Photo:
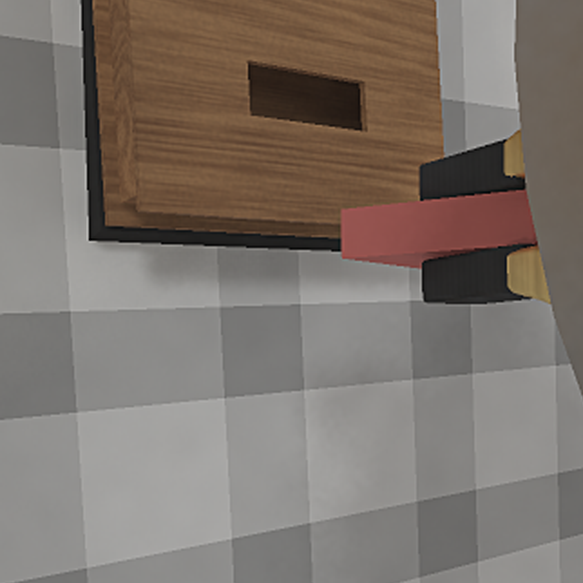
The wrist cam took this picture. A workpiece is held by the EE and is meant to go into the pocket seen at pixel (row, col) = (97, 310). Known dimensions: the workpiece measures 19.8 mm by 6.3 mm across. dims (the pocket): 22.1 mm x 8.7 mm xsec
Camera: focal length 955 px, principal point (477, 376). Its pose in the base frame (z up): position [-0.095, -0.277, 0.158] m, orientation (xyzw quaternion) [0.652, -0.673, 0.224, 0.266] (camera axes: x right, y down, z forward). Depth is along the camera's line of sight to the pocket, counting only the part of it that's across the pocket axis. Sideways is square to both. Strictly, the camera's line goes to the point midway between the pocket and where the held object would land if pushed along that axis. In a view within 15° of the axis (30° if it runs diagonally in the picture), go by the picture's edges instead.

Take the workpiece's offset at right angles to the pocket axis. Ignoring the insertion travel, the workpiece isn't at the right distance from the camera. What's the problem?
It's too close to the camera.
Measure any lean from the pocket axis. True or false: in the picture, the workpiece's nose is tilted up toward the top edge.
True
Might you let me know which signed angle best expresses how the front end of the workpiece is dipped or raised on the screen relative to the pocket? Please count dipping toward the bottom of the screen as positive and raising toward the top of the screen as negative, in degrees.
-9°
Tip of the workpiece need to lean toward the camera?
No
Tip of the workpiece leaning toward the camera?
Yes
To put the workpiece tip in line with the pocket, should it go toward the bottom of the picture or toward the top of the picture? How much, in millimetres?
Up, 23 mm
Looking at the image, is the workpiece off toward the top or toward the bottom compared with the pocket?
It's off toward the bottom of the image.
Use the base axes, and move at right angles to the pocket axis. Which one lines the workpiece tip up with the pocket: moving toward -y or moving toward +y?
-y
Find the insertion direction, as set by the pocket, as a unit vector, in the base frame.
[-0.07, 0.00, -1.00]
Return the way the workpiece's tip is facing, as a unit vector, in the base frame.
[-0.03, 0.34, -0.94]
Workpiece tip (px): (384, 241)
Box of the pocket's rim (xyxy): [247, 60, 367, 131]
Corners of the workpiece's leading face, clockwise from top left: (339, 209), (422, 226), (423, 269), (340, 258)
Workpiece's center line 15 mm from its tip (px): (478, 233)
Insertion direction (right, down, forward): [-0.65, 0.03, 0.76]
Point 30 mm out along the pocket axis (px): (419, 45)
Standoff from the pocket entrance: 28 mm
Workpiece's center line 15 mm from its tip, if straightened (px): (452, 225)
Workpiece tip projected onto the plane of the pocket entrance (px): (283, 264)
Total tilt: 20°
